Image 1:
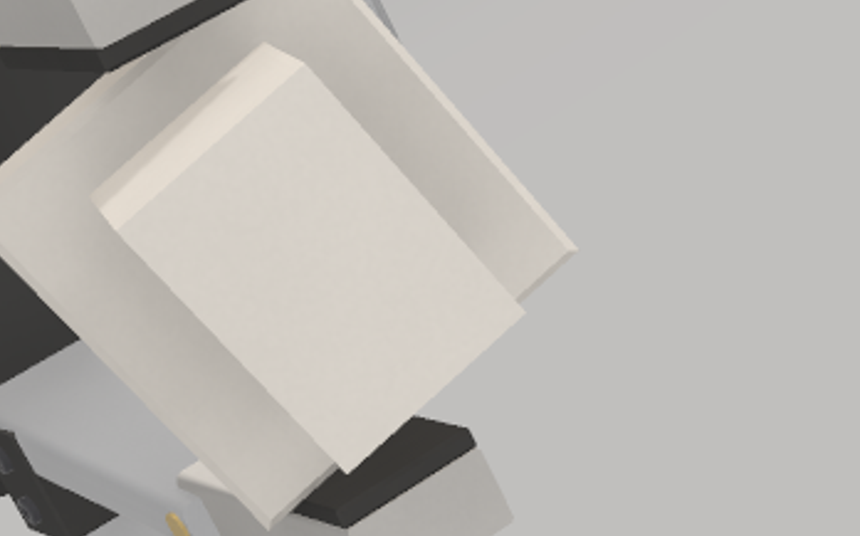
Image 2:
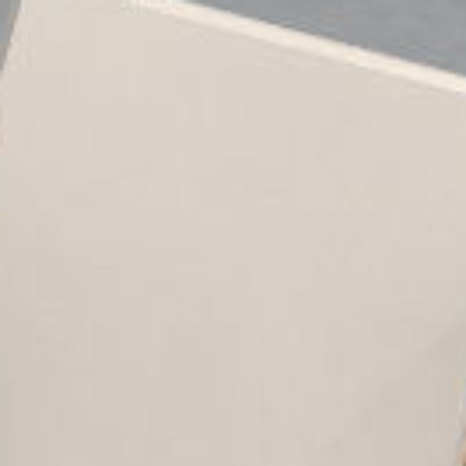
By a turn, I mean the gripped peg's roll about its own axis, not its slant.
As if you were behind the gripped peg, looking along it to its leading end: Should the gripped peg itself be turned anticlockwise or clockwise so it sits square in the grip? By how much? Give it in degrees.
16° anticlockwise
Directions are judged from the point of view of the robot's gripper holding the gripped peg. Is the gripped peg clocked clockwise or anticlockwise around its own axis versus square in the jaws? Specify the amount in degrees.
16° clockwise
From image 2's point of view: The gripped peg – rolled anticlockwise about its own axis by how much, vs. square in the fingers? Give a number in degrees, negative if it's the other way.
-16
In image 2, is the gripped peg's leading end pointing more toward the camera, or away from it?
Away
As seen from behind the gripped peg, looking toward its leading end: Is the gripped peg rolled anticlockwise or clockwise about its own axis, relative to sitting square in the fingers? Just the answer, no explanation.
Clockwise
